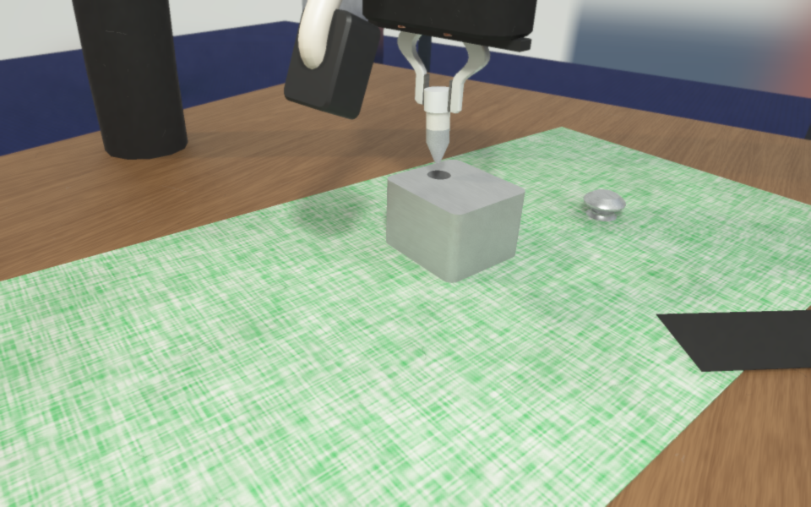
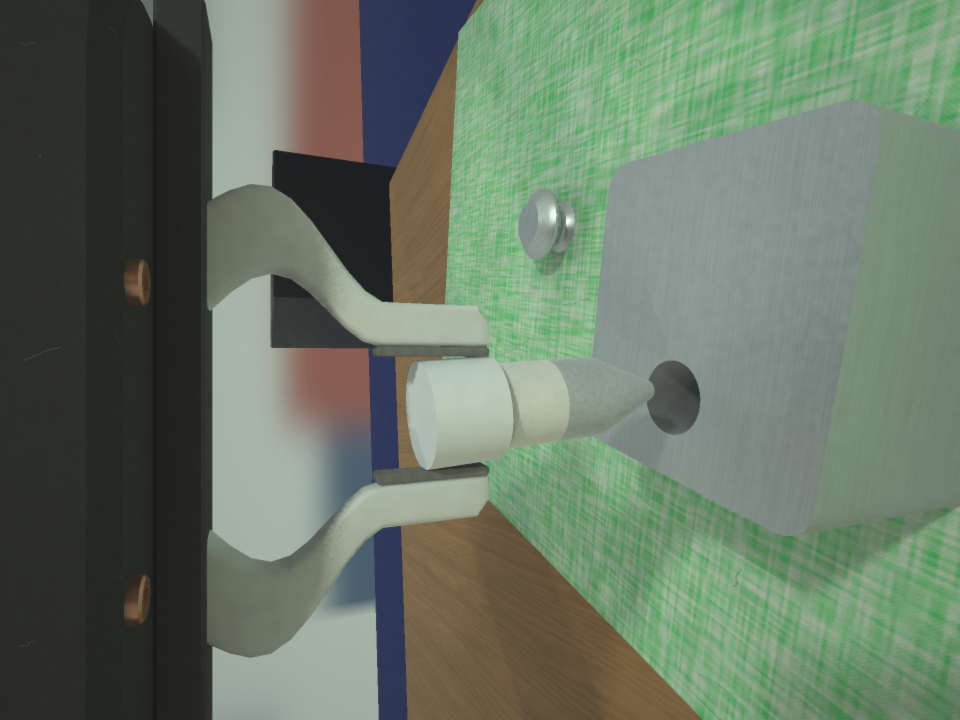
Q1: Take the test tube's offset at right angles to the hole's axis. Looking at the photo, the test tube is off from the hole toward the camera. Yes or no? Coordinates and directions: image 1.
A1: Yes
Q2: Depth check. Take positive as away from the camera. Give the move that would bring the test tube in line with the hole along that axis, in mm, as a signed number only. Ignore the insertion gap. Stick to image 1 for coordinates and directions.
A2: +5.9
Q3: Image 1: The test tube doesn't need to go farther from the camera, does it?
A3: Yes, it does.
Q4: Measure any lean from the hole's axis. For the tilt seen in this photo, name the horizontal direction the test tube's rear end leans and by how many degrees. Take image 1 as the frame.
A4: Left, 3.0°
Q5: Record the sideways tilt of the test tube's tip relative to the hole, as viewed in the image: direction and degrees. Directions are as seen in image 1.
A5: Right, 3.0°
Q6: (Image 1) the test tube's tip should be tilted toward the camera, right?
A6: no
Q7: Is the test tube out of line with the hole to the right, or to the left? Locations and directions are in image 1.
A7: left
